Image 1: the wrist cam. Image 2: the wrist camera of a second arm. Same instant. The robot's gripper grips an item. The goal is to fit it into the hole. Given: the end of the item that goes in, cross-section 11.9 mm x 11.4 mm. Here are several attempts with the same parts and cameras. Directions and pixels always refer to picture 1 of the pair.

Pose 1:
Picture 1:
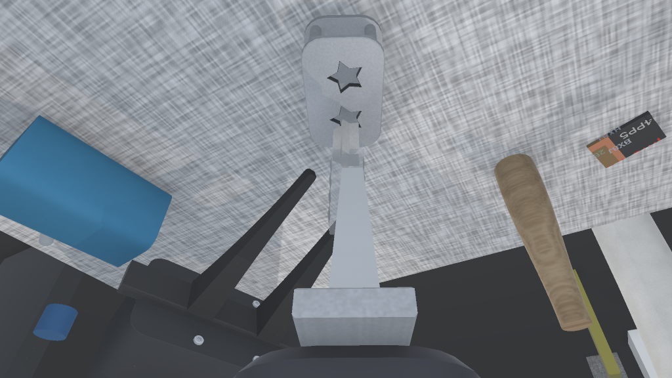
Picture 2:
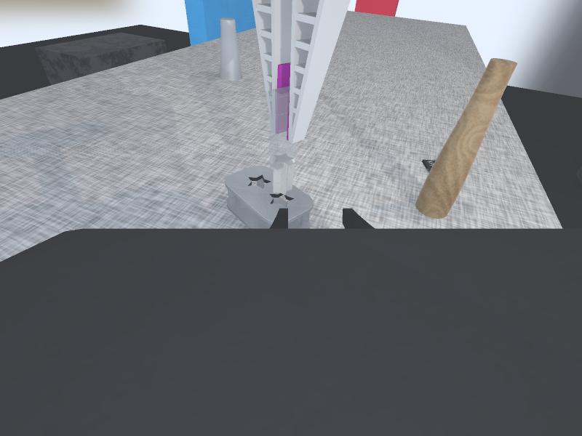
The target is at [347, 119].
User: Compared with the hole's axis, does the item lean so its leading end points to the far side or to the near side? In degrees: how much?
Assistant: 0°
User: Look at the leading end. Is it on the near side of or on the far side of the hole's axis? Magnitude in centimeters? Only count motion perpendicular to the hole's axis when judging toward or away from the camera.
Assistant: 0.00 cm
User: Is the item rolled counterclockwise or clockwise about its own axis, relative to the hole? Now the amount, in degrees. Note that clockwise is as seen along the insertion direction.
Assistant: 0°
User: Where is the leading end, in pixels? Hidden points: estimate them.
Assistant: [347, 128]
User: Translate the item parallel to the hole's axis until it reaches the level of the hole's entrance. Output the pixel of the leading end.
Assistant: [347, 119]
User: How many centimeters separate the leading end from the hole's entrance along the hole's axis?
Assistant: 0.67 cm

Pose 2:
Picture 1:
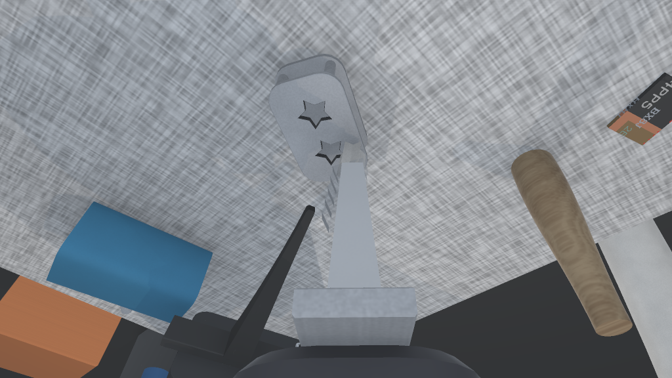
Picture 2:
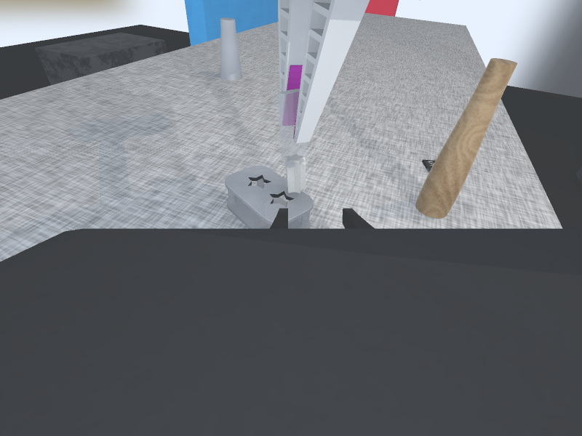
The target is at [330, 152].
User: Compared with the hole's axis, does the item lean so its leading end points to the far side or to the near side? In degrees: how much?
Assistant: 9° to the far side
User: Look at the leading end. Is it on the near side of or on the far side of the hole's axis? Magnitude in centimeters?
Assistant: 0.34 cm to the near side
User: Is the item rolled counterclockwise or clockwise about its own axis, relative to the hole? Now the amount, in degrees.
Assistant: 3° counterclockwise
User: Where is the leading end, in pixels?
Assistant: [353, 150]
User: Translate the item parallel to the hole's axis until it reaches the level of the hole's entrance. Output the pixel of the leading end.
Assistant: [353, 147]
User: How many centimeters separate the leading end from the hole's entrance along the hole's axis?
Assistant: 0.24 cm

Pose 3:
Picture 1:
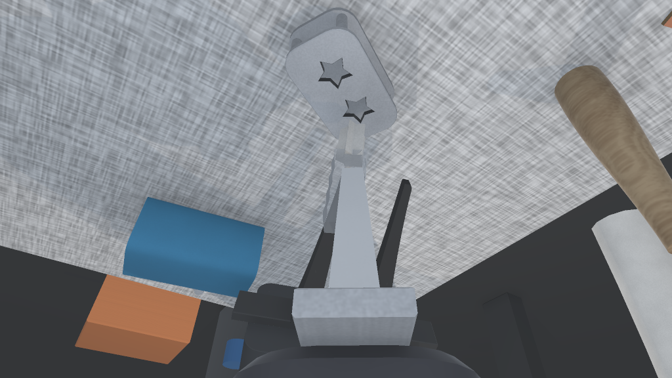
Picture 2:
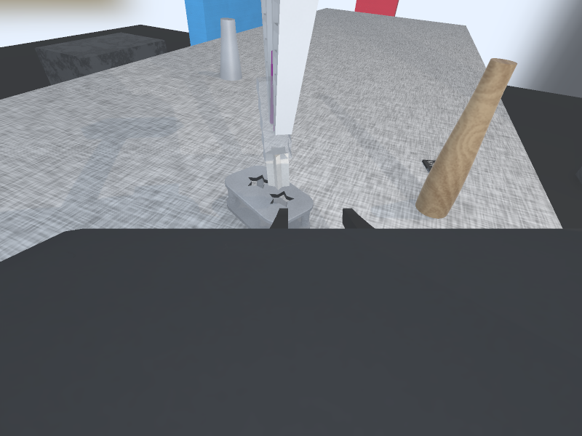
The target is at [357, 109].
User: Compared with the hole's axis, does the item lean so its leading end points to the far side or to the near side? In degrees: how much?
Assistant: 1° to the far side
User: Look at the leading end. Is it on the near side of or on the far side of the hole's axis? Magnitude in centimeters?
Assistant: 0.19 cm to the far side
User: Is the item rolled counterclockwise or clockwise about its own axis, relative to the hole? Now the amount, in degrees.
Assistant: 28° clockwise
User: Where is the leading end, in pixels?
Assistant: [354, 129]
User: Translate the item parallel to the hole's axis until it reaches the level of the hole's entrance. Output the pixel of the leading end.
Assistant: [353, 113]
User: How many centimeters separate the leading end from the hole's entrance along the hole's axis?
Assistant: 1.22 cm

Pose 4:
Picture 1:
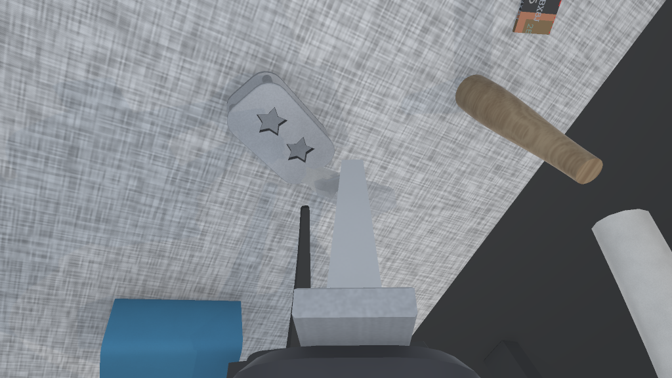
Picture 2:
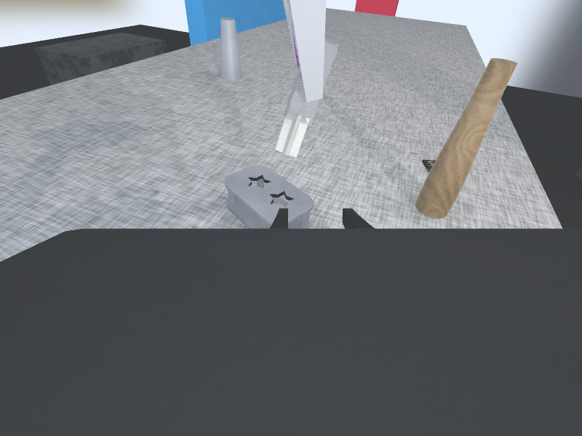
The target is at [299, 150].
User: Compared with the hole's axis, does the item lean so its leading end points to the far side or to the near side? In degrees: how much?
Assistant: 14° to the far side
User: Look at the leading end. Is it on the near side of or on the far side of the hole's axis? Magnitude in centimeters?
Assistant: 0.08 cm to the near side
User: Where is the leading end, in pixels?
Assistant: [312, 177]
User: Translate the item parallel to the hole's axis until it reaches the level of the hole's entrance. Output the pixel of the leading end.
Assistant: [302, 148]
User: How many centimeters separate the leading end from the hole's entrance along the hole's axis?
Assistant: 2.97 cm

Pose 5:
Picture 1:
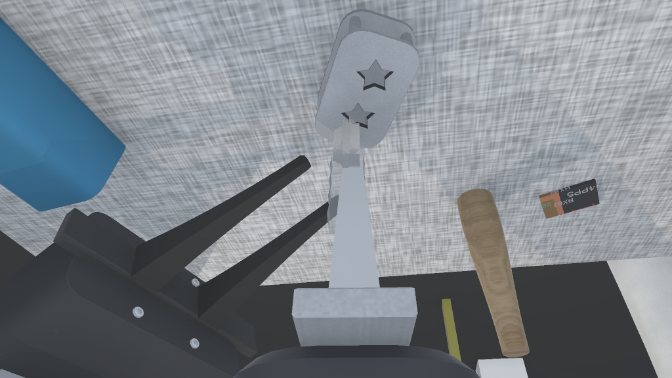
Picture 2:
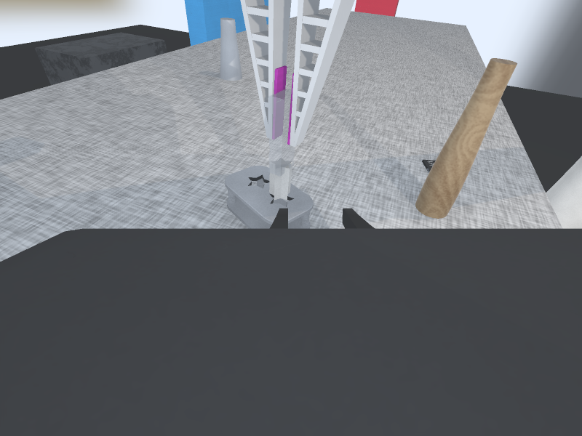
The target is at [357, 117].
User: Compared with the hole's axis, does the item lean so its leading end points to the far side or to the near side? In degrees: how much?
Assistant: 0°
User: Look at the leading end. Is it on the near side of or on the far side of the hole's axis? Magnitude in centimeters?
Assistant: 0.18 cm to the far side
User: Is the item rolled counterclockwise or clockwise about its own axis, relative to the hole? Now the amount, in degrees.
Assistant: 19° counterclockwise
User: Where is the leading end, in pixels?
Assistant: [348, 129]
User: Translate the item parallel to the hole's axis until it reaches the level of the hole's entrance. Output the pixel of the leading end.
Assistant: [348, 120]
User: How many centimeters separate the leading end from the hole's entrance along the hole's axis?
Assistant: 0.63 cm

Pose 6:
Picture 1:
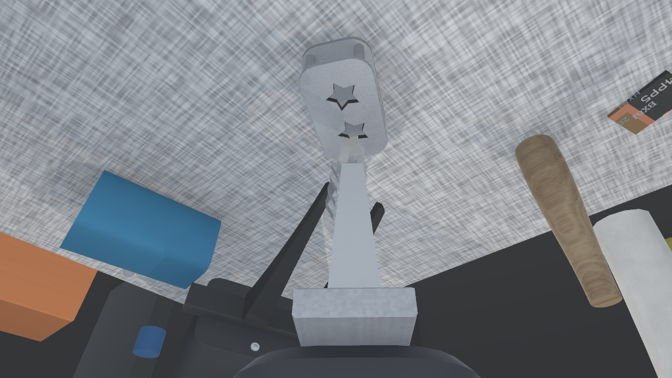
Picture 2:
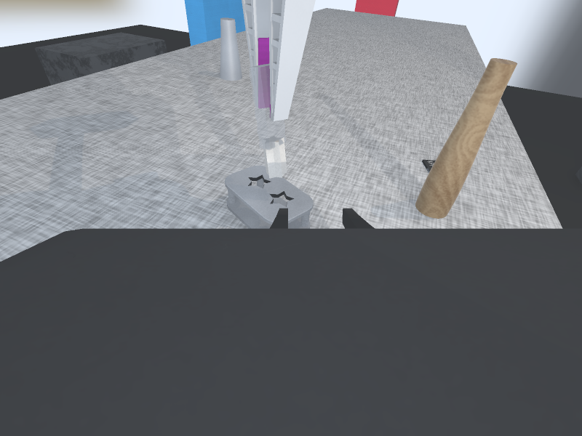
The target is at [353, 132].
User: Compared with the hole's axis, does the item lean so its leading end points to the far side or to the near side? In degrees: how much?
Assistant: 11° to the far side
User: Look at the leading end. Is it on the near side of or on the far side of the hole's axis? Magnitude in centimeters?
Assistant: 0.47 cm to the near side
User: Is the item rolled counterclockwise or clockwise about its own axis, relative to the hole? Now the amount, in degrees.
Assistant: 11° counterclockwise
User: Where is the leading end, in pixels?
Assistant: [351, 145]
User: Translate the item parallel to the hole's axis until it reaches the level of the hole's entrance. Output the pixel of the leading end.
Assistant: [351, 125]
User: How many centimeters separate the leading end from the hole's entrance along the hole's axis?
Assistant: 1.44 cm
